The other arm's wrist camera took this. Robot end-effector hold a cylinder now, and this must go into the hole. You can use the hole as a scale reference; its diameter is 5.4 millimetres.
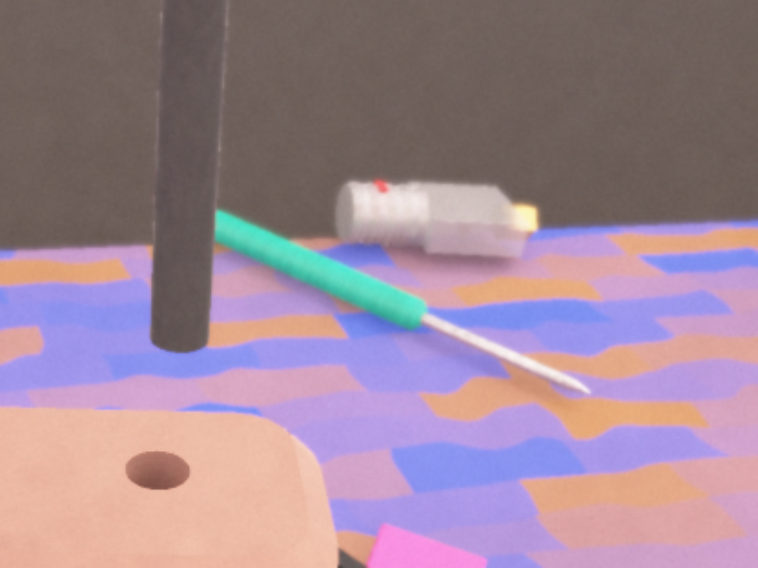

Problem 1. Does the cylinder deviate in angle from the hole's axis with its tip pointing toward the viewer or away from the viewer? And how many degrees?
0°
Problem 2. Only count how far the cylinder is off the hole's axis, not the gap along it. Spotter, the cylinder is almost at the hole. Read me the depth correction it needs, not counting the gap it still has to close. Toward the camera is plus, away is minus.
-3 mm
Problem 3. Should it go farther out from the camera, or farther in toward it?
Farther out from the camera, 3 mm.
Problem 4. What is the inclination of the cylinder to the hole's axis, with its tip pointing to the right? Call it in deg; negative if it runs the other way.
0
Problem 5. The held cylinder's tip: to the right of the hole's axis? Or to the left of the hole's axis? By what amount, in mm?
right, 1 mm
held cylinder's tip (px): [179, 337]
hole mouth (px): [157, 470]
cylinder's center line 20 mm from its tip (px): [190, 86]
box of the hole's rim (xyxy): [125, 451, 190, 489]
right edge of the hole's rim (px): [190, 471]
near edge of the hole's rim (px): [156, 489]
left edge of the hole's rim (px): [125, 468]
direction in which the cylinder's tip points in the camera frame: [-0.02, 0.91, 0.42]
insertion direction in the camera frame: [-0.02, 0.91, 0.42]
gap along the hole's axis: 14 mm
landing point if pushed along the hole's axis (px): [171, 494]
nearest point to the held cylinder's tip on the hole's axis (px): [163, 317]
